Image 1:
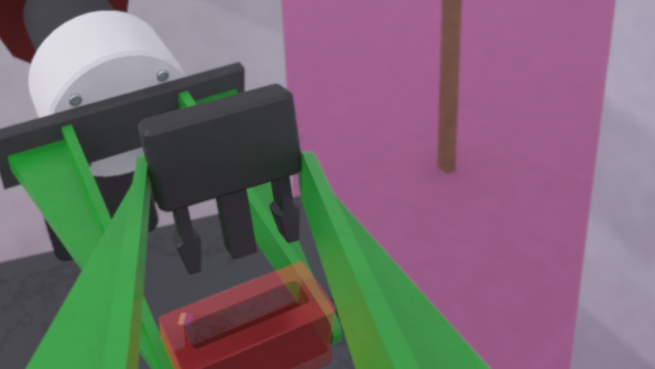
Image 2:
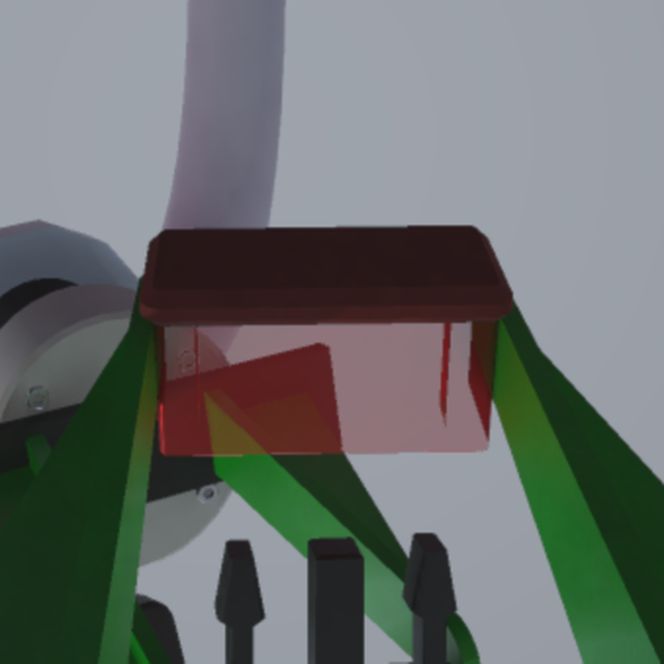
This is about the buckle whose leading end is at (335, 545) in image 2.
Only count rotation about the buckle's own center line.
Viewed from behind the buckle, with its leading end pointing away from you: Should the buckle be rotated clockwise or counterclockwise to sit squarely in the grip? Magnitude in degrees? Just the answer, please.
Clockwise, 14.4 deg
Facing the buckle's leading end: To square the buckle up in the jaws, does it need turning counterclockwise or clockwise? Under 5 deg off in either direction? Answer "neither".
Counterclockwise
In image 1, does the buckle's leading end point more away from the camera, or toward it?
Away
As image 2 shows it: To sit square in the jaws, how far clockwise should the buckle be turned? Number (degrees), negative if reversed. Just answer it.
-14.4
